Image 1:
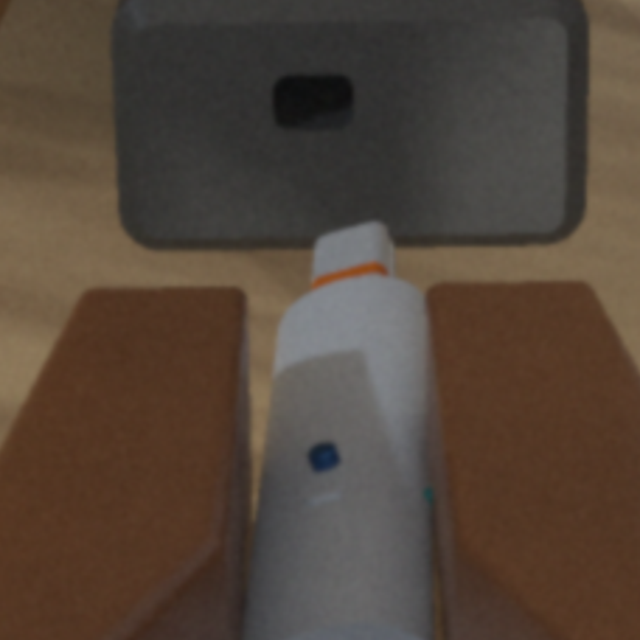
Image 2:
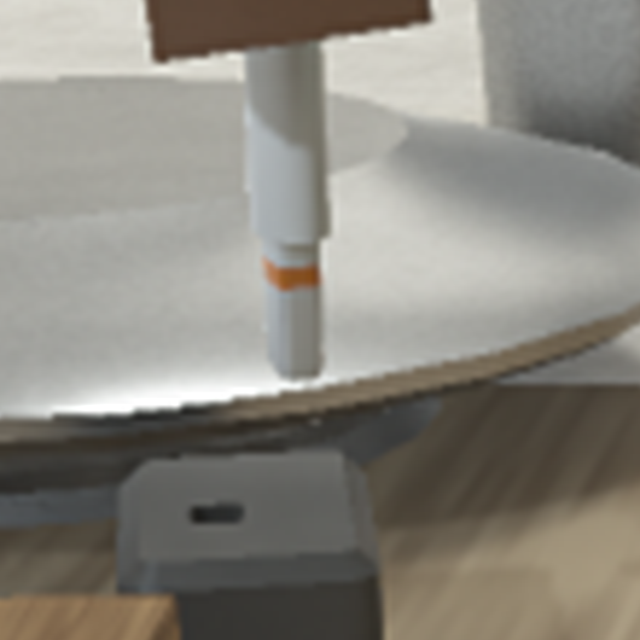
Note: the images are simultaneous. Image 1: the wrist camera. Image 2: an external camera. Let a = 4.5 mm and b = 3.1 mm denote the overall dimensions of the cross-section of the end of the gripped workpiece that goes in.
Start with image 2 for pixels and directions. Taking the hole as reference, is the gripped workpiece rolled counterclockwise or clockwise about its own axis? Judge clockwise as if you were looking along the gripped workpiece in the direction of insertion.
counterclockwise
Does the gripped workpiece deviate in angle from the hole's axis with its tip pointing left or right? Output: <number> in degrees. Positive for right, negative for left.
0
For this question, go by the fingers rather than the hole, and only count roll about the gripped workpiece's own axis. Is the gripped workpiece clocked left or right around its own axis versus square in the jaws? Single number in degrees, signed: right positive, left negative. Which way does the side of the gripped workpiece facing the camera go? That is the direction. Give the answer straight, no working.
17
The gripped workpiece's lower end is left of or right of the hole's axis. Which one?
right
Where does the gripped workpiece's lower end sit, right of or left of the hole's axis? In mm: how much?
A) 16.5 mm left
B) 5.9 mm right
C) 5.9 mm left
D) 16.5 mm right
B
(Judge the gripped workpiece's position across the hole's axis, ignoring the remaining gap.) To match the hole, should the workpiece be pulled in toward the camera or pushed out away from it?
Pulled in
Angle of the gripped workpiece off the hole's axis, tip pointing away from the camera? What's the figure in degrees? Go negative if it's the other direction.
2
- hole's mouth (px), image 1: (313, 102)
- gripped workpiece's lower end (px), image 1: (356, 245)
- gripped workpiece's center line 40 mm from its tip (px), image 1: (337, 624)
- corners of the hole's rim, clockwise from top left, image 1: (272, 74), (353, 73), (354, 129), (273, 130)
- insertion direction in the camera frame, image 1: [0.00, -0.27, 0.96]
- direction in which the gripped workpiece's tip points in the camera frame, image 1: [0.03, -0.27, 0.96]
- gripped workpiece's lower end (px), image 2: (296, 375)
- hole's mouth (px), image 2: (217, 514)
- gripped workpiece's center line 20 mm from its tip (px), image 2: (285, 93)
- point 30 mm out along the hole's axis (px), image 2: (198, 86)
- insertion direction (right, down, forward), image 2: [0.03, 0.99, 0.17]
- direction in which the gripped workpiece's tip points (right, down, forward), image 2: [0.02, 0.98, 0.20]
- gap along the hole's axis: 9.0 mm
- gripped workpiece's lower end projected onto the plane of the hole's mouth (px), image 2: (301, 500)
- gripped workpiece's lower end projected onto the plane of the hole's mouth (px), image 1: (354, 188)
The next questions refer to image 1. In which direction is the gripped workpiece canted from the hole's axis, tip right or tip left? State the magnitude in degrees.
right, 2 degrees
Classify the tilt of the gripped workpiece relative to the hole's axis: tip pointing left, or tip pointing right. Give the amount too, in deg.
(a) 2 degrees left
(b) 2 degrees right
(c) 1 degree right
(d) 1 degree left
b
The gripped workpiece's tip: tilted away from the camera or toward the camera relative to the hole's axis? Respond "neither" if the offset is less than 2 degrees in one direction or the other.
neither
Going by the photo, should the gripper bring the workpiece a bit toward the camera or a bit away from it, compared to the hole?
A bit toward the camera, 5.9 mm.
